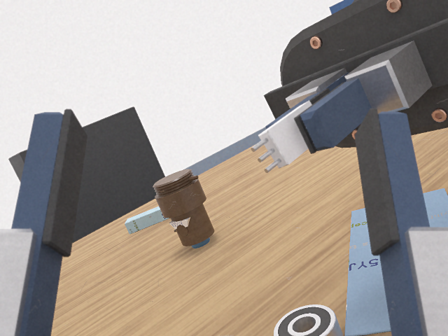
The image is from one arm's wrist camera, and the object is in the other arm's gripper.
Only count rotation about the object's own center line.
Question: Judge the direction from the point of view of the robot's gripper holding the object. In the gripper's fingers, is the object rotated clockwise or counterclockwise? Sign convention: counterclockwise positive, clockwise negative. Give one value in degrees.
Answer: -8
